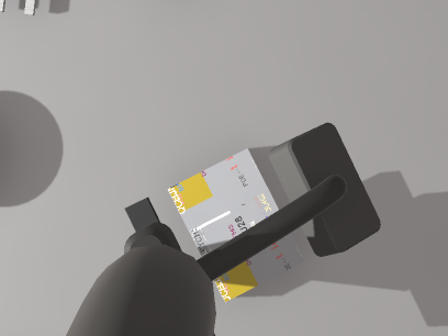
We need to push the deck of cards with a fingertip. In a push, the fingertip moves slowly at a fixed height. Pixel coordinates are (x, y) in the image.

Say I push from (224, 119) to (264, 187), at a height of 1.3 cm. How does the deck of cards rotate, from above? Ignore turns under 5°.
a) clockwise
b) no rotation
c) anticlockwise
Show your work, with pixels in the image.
In the image, it goes mostly down.
The center of mass is at (236, 224).
The push's line passes right of the center of mass.
Pushing down, right of the center of mass, turns it clockwise.
Answer: a
